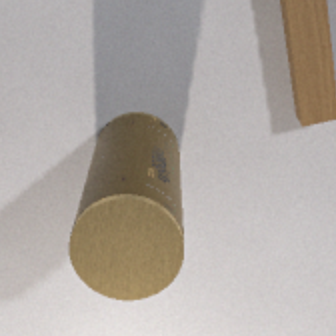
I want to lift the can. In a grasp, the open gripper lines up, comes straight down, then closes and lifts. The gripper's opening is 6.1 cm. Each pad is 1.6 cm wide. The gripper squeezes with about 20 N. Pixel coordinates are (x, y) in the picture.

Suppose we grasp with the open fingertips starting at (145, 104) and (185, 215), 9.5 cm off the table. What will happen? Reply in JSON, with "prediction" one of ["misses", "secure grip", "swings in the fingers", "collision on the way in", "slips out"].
{"prediction": "collision on the way in"}
